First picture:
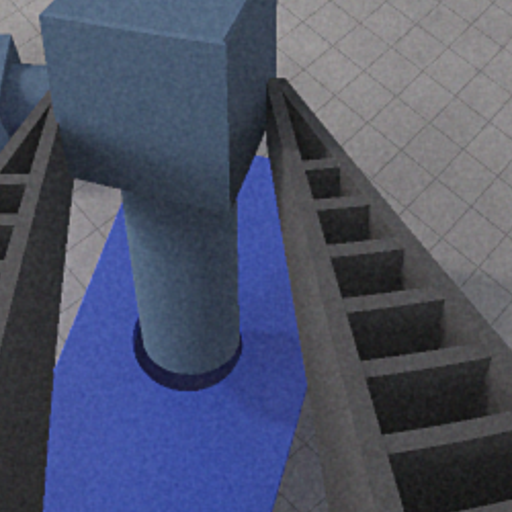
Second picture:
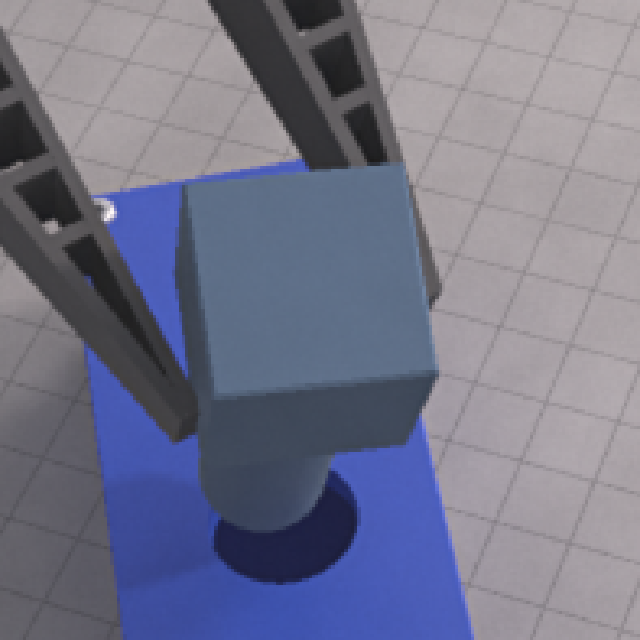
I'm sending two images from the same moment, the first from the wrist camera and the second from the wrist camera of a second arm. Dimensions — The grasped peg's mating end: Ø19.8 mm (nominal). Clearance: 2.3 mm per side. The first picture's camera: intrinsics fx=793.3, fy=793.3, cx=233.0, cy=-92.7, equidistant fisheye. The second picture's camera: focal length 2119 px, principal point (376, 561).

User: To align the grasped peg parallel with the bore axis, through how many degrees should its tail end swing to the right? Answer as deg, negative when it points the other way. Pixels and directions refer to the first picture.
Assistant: 1
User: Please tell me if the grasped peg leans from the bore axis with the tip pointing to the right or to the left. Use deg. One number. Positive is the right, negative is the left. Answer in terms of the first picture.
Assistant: 1
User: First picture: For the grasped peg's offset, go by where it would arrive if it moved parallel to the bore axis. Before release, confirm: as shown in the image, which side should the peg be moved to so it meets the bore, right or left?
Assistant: Left
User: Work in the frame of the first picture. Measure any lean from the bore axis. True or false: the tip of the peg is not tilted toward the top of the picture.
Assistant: True
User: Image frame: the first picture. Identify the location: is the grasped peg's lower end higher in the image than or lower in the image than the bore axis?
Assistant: Lower
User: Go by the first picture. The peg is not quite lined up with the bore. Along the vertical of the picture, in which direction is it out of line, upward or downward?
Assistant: Downward
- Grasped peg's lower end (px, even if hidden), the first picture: (191, 340)
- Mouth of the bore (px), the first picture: (187, 339)
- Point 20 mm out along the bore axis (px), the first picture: (182, 314)
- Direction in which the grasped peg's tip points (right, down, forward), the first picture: [0.02, 0.92, 0.38]
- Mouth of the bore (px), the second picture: (283, 519)
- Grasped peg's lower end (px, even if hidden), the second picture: (260, 472)
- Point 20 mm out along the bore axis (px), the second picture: (270, 447)
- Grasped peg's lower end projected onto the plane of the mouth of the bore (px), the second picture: (267, 509)
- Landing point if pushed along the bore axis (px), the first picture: (193, 352)
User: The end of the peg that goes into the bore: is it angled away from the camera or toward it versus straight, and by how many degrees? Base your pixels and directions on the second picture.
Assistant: Away from the camera, 20°
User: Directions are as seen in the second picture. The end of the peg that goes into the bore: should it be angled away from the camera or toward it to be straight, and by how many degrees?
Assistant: Toward the camera, 20°
